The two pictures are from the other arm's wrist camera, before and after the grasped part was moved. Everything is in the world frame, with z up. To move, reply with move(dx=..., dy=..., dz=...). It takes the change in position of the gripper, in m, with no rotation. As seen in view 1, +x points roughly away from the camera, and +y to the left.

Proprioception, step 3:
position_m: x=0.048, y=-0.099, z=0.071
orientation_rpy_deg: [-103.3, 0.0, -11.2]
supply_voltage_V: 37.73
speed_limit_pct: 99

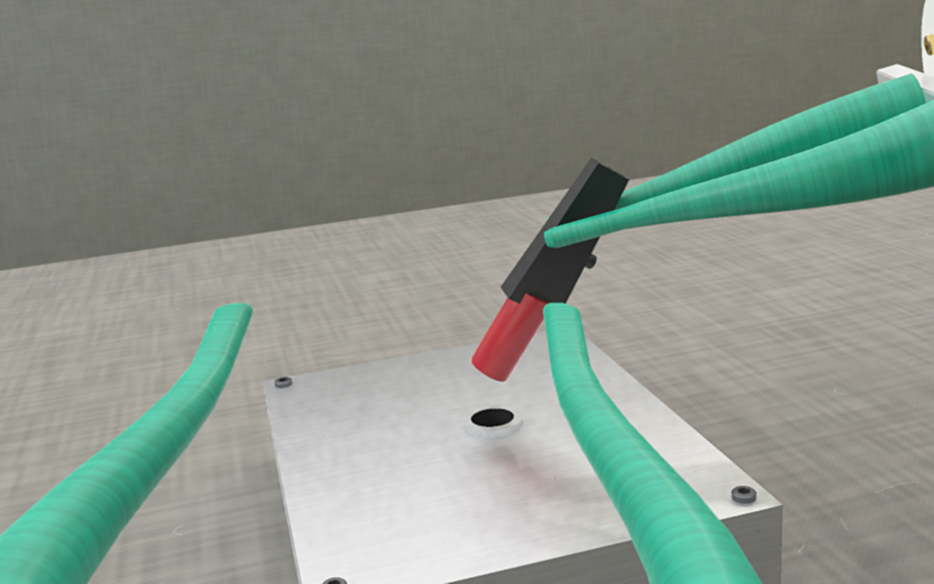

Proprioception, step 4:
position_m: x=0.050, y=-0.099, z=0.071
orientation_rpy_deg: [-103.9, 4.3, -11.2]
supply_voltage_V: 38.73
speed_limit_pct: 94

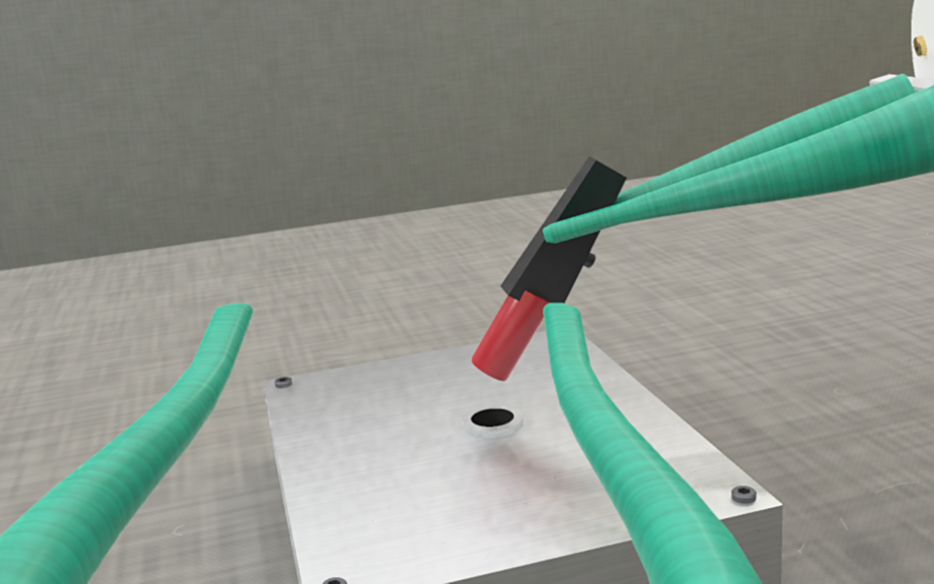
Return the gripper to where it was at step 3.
move(dx=-0.002, dy=0.000, dz=0.000)
